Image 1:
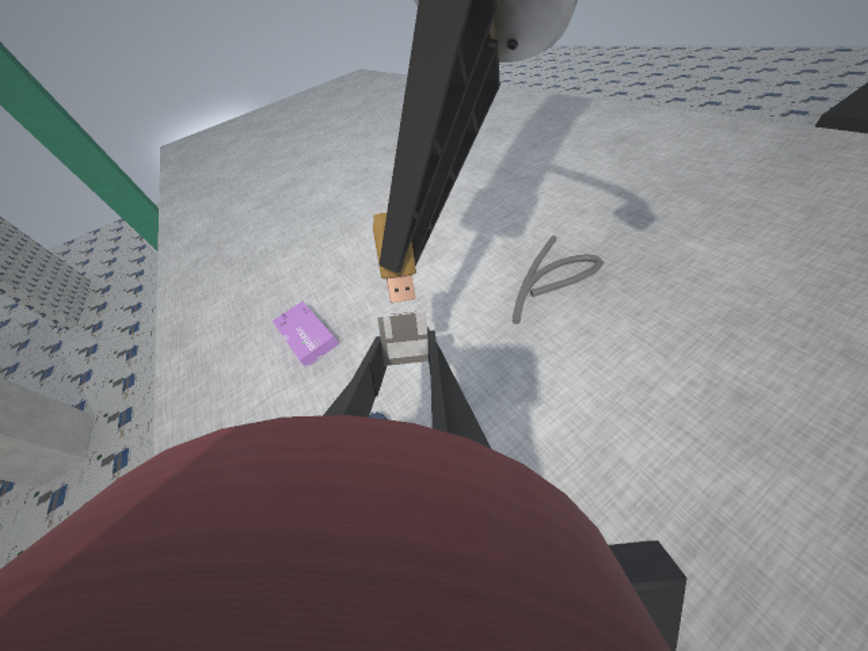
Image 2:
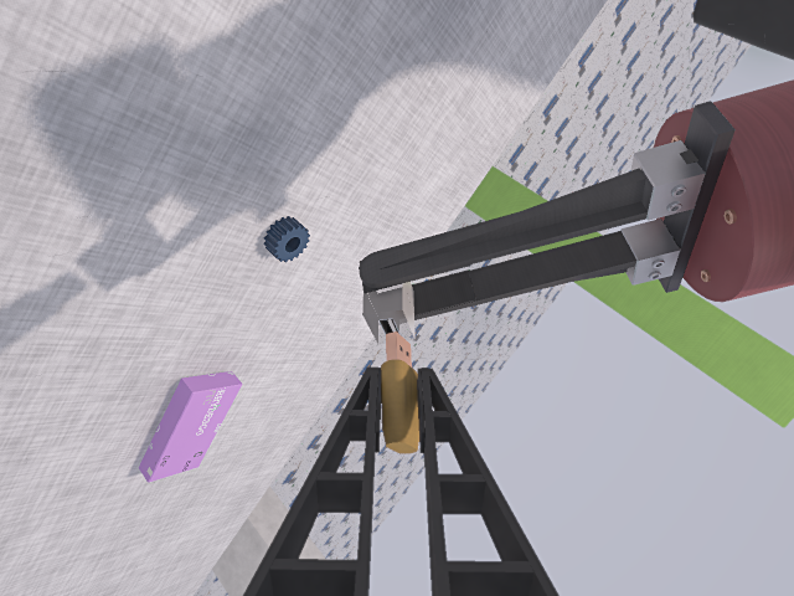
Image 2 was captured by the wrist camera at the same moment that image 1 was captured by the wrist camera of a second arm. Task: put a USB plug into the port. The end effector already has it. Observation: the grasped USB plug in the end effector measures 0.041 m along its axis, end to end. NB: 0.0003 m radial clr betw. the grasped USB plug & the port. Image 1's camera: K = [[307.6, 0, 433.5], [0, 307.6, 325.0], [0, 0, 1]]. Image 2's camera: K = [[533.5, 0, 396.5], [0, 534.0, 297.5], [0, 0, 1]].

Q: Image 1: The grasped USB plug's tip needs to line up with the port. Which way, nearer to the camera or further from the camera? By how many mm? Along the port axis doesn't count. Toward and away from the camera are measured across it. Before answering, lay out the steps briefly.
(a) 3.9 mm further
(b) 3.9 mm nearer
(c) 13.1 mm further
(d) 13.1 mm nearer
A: Image 1: tip at [403, 301], port at [402, 313]
Image 2: tip at [398, 339], port at [389, 327]
Let g be the gap along the axis, d the offset away from image 1's camera, and s the offset to the right in image 1
s ≈ 1.0 mm
In image 1 it looks 5.9 mm out along the axis: 1.0 g + 0.07 d = 5.9
In image 2 it looks 3.3 mm across the axis (right is positive): -0.94 d - 0.33 s = 3.3
Solving: g = 6.2 mm, d = -3.9 mm
=> a
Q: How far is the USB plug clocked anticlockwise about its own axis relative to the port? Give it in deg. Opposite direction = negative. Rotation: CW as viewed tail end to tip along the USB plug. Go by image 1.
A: 15
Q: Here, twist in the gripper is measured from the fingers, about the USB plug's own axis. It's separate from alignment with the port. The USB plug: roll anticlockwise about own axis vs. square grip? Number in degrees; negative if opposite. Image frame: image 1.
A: 29
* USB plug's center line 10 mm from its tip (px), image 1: [399, 280]
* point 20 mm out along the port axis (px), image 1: [397, 273]
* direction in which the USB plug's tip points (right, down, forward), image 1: [0.15, 0.98, 0.14]
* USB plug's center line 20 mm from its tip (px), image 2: [400, 389]
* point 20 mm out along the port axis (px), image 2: [389, 375]
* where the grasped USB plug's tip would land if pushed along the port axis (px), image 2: [398, 324]
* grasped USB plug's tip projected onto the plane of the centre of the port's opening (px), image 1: [404, 313]
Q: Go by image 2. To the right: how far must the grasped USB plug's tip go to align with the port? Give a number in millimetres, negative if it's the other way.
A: -3.3
